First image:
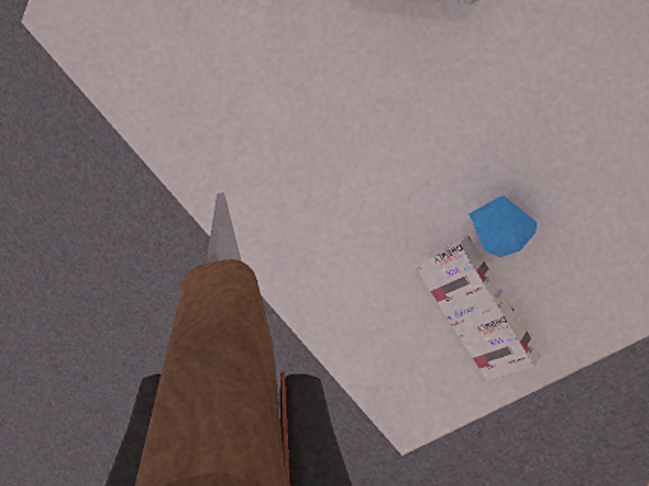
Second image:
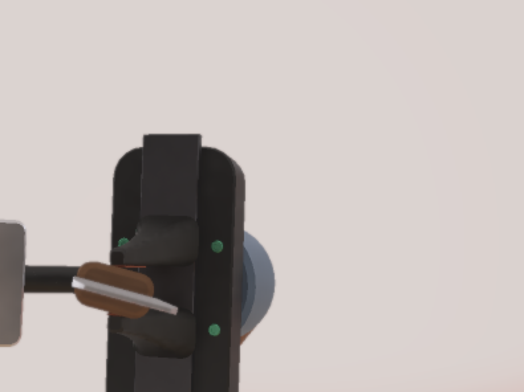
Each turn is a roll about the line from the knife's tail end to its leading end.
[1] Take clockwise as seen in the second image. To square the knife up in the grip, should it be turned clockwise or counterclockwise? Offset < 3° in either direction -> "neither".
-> Counterclockwise

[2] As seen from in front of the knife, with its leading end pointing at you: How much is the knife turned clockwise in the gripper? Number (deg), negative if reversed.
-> 13

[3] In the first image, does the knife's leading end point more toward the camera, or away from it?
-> Away

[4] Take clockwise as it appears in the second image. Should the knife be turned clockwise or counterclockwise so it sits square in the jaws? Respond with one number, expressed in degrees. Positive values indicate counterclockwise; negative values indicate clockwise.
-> 13

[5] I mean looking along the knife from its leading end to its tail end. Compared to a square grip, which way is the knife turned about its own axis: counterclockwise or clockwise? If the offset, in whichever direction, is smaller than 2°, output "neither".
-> Clockwise
